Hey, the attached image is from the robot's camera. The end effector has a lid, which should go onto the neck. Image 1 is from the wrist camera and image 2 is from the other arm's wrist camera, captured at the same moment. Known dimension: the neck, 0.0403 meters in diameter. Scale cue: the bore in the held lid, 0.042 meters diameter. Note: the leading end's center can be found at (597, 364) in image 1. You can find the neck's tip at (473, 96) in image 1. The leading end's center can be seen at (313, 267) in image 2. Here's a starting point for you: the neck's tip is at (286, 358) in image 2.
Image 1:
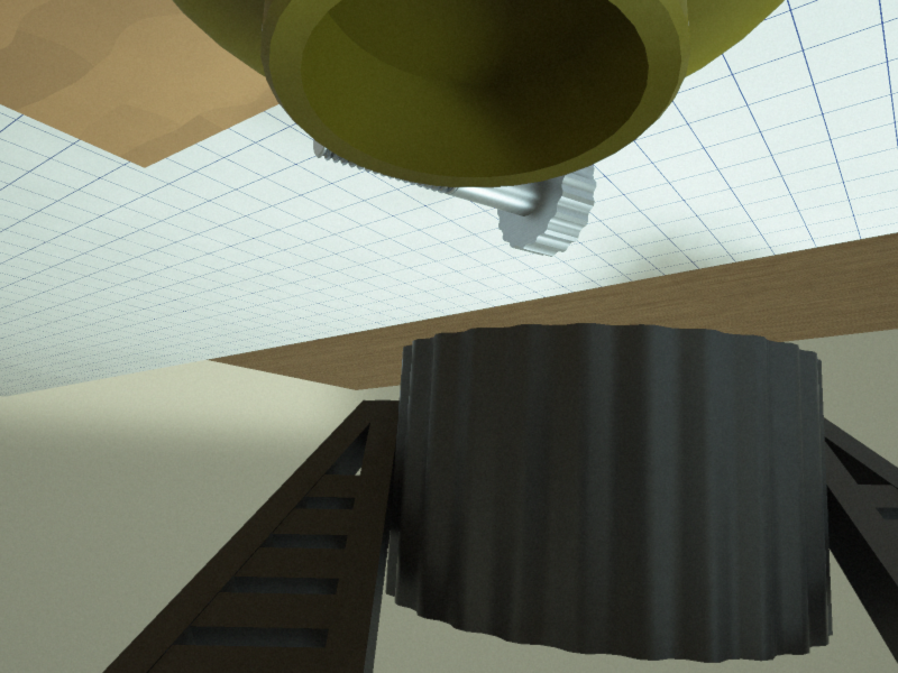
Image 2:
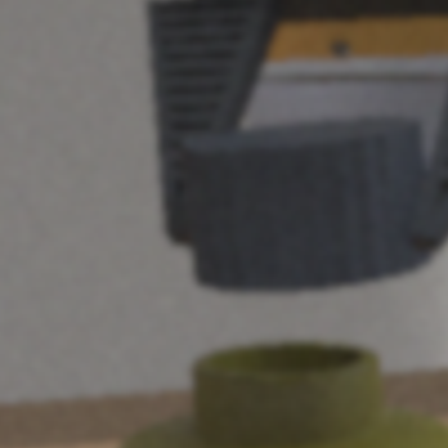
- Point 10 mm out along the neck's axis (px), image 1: (471, 189)
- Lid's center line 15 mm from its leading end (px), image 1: (595, 493)
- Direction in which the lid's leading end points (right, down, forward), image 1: [0.06, -0.98, 0.18]
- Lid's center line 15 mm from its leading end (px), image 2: (306, 191)
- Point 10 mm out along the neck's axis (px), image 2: (284, 311)
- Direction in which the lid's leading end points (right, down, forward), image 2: [0.11, 0.97, 0.23]
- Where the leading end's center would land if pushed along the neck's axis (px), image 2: (317, 381)
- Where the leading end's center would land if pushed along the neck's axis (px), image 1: (591, 191)
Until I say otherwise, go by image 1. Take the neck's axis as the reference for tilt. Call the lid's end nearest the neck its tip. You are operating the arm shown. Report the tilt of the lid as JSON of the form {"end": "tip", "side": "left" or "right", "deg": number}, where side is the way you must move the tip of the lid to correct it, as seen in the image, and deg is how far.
{"end": "tip", "side": "left", "deg": 3}
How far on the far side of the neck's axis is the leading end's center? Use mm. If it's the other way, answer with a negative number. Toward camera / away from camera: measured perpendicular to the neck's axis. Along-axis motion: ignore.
21.5
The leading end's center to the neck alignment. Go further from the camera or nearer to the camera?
Nearer
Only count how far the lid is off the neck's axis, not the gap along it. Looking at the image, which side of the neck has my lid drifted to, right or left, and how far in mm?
Right, 12.8 mm
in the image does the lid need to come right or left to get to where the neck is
left
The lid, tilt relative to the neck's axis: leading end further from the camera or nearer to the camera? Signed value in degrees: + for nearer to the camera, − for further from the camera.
3
